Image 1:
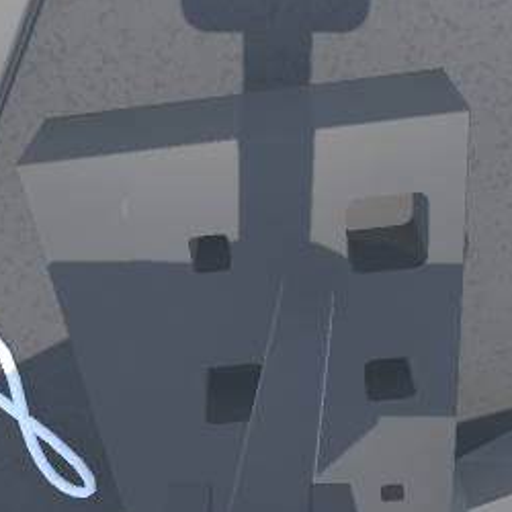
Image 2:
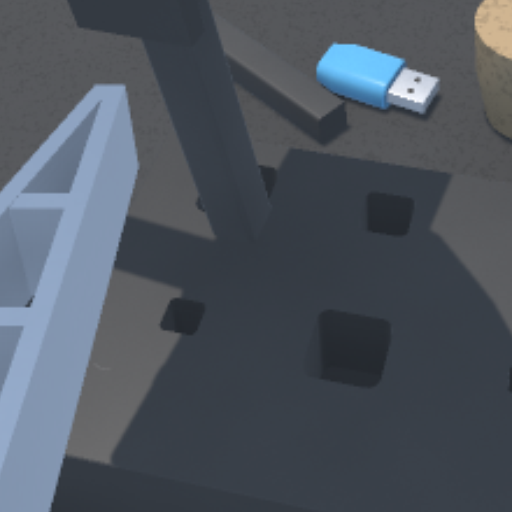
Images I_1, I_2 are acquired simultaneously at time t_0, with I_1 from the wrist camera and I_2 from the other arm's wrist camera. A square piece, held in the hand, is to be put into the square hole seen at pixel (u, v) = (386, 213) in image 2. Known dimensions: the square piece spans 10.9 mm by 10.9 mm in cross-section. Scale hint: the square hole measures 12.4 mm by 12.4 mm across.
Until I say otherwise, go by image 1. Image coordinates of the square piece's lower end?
(306, 305)
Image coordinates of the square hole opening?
(390, 379)
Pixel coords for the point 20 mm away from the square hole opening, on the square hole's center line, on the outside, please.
(402, 431)
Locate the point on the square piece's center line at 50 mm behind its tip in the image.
(283, 449)
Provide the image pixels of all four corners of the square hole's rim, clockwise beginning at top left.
(363, 360), (416, 355), (416, 397), (365, 402)
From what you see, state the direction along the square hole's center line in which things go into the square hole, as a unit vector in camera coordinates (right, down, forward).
[0.00, -0.62, 0.79]
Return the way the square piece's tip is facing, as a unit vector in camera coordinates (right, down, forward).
[0.13, -0.57, 0.81]
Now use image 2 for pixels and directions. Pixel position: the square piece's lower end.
(242, 220)
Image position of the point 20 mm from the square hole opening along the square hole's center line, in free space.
(386, 157)
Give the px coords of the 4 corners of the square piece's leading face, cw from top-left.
(230, 195), (273, 206), (253, 245), (210, 234)
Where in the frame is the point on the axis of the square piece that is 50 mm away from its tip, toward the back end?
(194, 78)
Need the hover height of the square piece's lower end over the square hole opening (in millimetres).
11.8 mm
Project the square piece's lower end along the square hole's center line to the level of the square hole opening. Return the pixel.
(246, 253)
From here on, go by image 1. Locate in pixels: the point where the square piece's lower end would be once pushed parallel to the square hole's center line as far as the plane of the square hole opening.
(304, 278)
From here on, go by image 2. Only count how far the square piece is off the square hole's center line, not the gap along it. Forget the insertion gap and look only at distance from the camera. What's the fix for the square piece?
Move it away from the camera.
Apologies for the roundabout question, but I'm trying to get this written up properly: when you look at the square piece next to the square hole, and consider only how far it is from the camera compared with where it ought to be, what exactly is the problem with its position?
It's too close to the camera
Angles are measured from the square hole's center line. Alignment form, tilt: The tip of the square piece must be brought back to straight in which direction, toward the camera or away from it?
The tip must be brought back 5.2° toward the camera.
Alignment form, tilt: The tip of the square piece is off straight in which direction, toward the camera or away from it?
The tip is off straight by 5.2° away from the camera.
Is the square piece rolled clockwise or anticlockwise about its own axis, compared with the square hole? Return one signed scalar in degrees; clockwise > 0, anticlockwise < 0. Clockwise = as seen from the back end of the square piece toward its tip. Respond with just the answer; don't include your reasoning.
7.3
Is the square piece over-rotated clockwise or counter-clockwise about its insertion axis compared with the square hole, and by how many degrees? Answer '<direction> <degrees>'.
clockwise 7.3
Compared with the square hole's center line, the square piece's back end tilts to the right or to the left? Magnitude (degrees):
left, 6.0°
